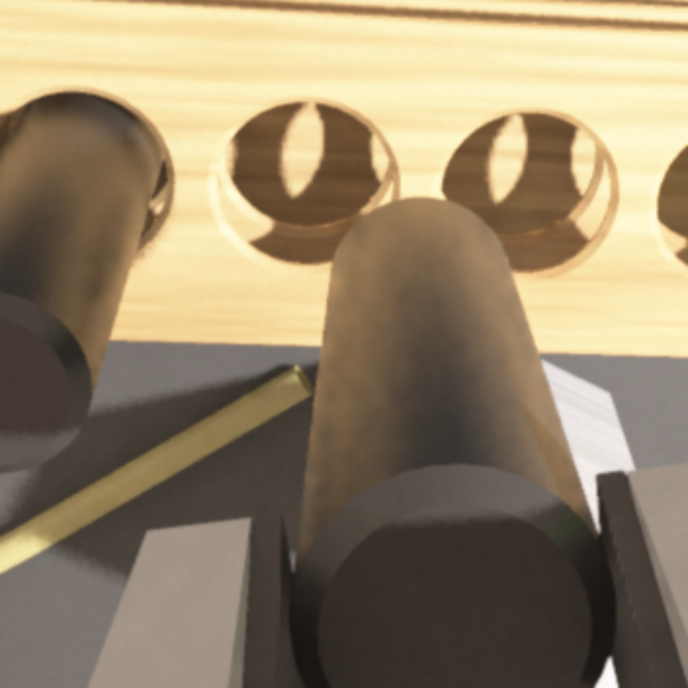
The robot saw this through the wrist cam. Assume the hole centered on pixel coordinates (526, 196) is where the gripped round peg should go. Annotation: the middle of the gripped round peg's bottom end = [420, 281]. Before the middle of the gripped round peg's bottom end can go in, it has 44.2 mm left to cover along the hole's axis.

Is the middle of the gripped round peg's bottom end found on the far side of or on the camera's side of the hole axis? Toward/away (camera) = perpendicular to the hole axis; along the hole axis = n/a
Camera's side
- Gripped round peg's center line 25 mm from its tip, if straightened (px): [430, 373]
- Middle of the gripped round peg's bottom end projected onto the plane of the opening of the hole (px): [406, 163]
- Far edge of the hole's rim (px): [542, 274]
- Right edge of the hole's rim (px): [610, 178]
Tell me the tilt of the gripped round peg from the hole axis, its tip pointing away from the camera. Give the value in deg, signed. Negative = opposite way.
9.3
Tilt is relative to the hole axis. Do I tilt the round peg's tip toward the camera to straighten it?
Yes.
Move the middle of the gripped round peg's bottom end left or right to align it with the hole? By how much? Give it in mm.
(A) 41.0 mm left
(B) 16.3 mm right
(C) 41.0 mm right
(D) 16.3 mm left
B
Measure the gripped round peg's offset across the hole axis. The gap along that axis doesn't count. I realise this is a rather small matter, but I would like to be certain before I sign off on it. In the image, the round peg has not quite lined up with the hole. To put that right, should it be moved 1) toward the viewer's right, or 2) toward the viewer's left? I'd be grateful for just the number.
1
